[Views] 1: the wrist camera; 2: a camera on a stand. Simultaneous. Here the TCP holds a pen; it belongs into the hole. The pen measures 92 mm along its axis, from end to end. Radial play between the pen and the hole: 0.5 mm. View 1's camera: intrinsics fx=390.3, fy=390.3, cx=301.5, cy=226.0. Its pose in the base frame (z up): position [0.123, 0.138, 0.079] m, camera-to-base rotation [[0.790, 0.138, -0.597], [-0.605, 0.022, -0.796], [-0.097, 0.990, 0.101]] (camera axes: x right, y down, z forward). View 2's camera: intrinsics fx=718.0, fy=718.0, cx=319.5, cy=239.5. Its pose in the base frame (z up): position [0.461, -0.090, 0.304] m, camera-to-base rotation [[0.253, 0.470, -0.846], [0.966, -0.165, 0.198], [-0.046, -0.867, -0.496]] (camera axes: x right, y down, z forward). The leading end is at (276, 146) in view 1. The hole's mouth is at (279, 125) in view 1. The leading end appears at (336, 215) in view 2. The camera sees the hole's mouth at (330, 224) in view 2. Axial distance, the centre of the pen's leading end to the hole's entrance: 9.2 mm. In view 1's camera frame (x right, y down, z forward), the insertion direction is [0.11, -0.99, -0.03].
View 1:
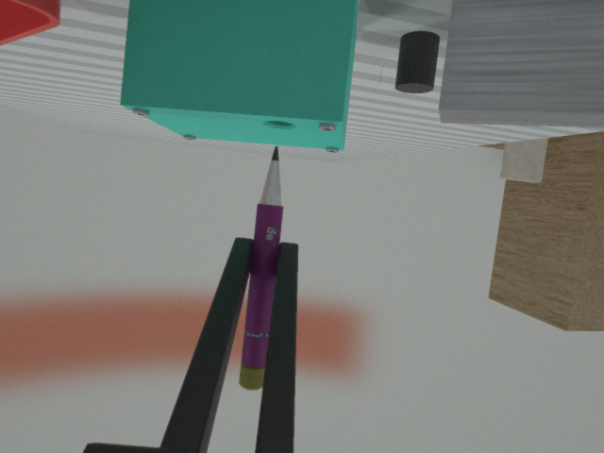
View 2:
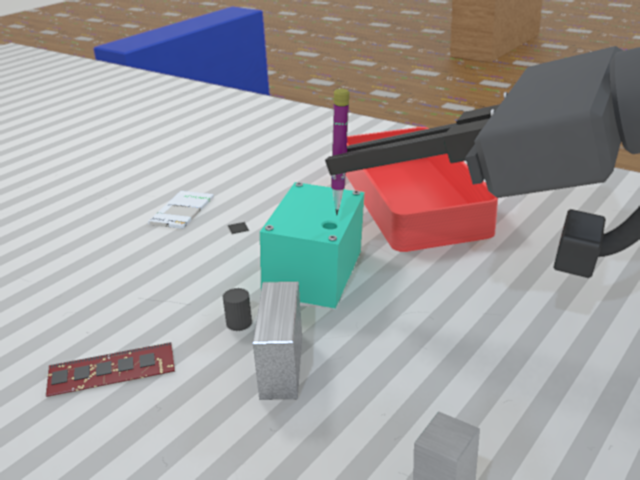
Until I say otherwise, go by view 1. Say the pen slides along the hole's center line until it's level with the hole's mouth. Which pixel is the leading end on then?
(279, 122)
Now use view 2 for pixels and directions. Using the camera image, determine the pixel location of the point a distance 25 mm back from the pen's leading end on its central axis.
(338, 183)
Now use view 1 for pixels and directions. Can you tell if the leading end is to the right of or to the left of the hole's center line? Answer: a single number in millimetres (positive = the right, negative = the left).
-0.3
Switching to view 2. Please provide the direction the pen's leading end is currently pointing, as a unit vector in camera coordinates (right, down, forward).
[-0.02, 0.86, 0.51]
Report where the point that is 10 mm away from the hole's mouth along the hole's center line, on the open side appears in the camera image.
(330, 212)
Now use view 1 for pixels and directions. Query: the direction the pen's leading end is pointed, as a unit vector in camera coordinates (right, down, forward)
[0.11, -0.99, -0.03]
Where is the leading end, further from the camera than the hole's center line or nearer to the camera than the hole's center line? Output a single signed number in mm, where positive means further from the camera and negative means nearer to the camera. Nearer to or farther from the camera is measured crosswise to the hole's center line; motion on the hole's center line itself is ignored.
-4.9
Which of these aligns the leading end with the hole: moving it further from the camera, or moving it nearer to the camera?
Further
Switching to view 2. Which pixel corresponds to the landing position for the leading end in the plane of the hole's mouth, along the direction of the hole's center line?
(336, 226)
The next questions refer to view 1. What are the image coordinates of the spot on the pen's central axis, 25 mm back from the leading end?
(269, 212)
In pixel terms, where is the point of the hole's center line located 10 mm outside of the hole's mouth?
(276, 150)
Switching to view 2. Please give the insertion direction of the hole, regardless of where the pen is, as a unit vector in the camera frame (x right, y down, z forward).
[-0.02, 0.86, 0.51]
